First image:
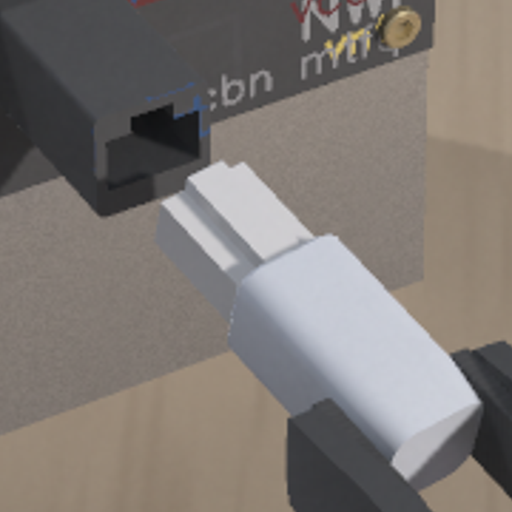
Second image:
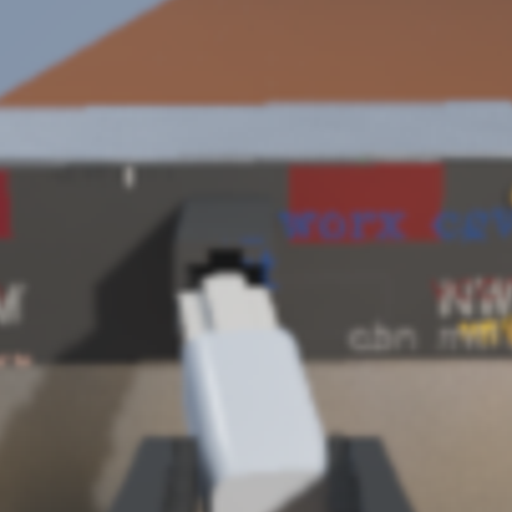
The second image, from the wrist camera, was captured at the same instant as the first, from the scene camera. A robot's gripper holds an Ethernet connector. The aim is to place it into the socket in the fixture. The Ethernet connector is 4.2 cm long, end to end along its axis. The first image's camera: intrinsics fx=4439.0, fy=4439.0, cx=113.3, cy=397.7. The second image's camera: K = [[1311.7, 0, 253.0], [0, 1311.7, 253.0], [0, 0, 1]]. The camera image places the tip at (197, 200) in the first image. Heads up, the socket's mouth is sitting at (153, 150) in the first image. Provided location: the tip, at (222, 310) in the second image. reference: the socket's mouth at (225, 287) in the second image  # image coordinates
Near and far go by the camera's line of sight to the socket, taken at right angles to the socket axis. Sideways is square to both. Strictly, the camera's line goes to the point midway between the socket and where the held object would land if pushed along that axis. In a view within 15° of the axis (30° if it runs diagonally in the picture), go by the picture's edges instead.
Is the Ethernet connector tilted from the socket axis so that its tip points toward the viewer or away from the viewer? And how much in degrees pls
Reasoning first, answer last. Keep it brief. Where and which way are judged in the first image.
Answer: If it were straight, the Ethernet connector would be seen about 46° from end-on
It's seen about 62° from end-on
Its back end leans 62 - 46 = 16° away from the viewer, so its tip points toward the viewer
Answer: 16° toward
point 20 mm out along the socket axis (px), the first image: (240, 244)
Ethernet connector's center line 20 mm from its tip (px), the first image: (307, 319)
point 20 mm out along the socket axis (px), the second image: (222, 333)
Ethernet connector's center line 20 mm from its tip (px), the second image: (243, 396)
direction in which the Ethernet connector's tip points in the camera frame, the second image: [-0.15, -0.49, 0.86]
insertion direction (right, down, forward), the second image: [0.00, -0.28, 0.96]
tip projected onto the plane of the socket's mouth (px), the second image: (224, 287)
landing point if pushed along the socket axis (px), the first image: (152, 151)
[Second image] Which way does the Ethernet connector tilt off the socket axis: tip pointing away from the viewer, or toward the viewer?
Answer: toward
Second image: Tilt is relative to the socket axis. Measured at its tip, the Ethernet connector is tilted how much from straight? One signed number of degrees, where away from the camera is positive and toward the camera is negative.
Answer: -13°
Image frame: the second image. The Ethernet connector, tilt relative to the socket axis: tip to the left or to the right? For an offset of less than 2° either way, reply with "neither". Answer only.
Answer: left
